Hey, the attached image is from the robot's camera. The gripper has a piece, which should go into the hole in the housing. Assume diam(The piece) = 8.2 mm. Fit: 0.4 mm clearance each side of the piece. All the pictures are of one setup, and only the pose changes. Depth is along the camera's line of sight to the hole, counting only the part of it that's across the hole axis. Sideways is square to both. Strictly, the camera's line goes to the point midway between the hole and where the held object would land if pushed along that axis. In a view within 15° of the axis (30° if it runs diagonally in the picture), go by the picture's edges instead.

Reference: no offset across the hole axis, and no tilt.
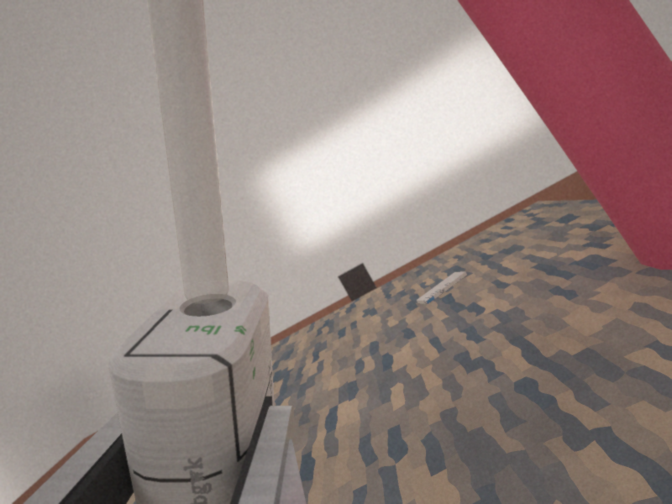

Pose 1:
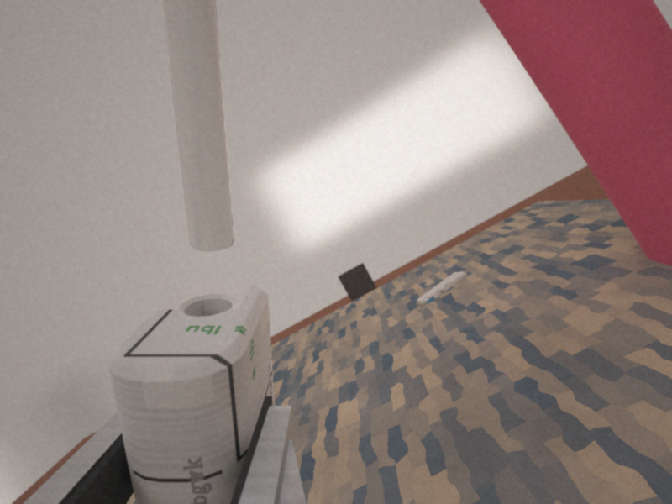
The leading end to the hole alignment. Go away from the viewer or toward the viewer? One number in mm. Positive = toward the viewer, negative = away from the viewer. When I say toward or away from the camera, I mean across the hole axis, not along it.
2

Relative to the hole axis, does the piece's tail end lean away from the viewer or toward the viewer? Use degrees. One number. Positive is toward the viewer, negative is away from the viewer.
2
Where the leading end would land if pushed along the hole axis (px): (217, 299)

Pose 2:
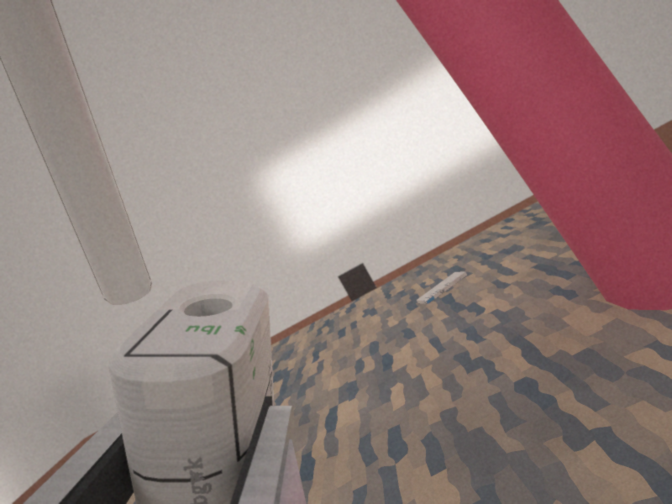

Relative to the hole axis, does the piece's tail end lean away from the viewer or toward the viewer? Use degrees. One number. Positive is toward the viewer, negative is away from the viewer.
7
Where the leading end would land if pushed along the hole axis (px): (132, 311)

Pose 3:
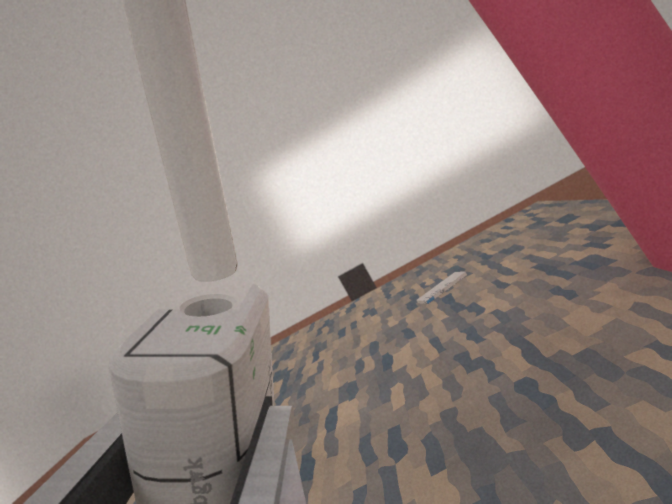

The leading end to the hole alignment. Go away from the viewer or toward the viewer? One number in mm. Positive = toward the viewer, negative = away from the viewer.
-5

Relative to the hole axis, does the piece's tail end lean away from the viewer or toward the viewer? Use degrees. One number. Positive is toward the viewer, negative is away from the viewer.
3
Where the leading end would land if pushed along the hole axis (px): (219, 313)

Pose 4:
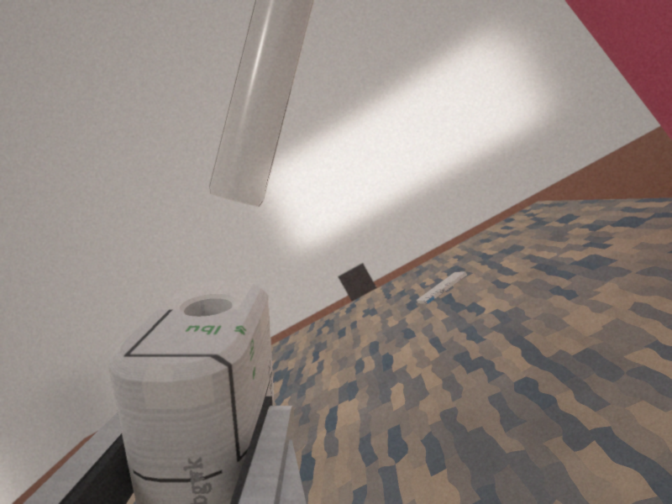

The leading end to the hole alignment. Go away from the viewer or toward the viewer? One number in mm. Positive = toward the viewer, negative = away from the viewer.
-13

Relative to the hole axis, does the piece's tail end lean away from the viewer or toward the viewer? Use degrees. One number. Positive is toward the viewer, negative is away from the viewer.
-10
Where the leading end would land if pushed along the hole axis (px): (245, 331)

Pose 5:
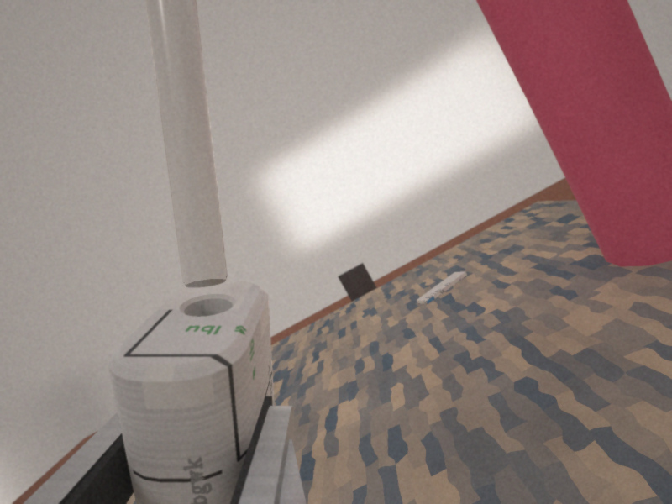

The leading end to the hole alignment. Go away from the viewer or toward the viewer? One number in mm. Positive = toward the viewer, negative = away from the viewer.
0

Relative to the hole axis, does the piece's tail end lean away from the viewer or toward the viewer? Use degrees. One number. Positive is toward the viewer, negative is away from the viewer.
-9
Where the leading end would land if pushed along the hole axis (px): (208, 304)

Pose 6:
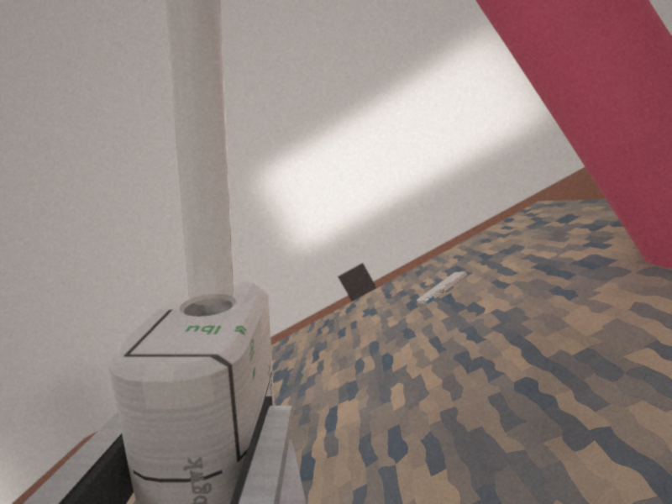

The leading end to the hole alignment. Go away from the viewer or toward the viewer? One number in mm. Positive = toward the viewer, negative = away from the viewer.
-1

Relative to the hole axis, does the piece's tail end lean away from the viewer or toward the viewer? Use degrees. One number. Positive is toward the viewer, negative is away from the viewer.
-1
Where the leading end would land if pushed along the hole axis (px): (212, 306)

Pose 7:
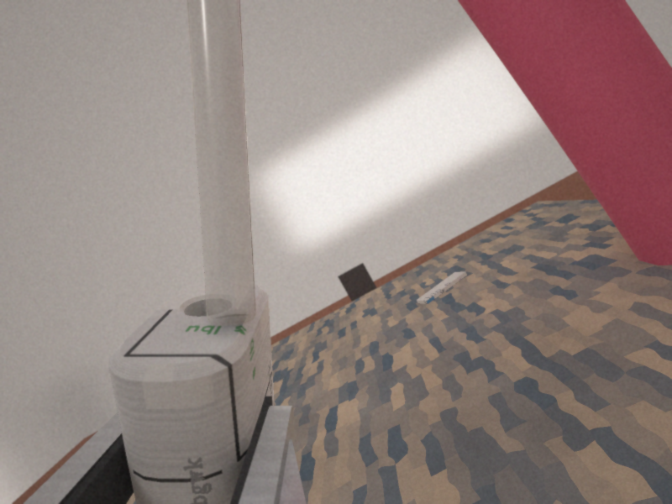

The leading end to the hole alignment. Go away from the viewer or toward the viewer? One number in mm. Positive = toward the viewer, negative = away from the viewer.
-10

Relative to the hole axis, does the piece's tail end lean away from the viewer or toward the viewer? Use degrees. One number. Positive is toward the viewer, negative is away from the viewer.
-11
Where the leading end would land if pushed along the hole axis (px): (232, 324)
